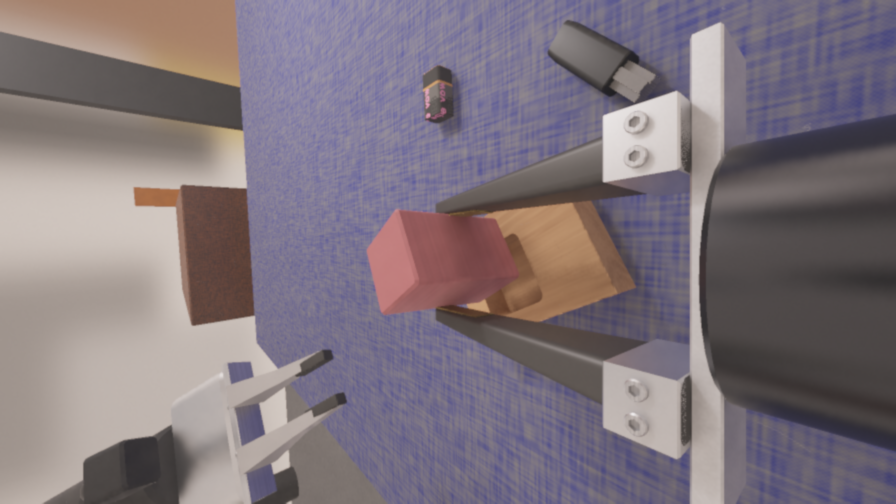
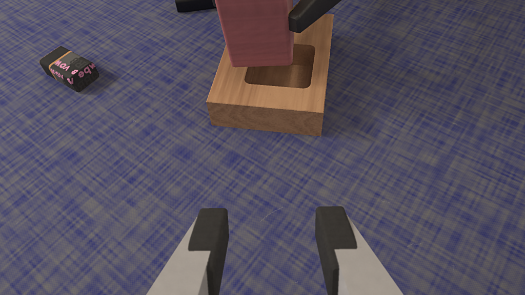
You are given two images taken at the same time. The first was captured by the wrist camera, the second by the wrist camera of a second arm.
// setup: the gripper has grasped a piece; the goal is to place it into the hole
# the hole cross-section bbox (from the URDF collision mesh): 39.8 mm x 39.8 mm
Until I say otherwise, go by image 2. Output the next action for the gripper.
Swing the piece's tail end 5° right, pivoting on its leading end. Turn it 4° clockwise, as seen from its tail end. Move the piece 9.9 mm right and 3.6 mm to the near side. Then guide it straight in.
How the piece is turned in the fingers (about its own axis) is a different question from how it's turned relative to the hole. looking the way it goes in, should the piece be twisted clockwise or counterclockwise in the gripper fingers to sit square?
clockwise
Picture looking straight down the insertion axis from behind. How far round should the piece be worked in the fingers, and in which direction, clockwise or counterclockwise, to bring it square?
30° clockwise
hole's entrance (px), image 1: (503, 277)
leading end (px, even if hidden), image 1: (487, 261)
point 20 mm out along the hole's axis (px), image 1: (479, 282)
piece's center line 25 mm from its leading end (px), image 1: (452, 262)
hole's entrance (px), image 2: (280, 63)
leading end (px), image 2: (264, 47)
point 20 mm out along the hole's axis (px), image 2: (280, 36)
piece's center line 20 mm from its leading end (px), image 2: (259, 19)
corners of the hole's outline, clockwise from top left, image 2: (255, 41), (315, 45), (309, 89), (243, 83)
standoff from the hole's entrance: 10.2 mm
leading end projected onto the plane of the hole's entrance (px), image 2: (264, 60)
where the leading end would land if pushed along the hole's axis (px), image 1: (499, 260)
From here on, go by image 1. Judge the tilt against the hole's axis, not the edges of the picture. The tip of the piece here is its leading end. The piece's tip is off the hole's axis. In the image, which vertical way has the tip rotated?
Down
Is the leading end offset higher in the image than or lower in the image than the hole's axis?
higher
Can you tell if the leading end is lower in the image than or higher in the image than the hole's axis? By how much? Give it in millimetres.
higher, 10.5 mm
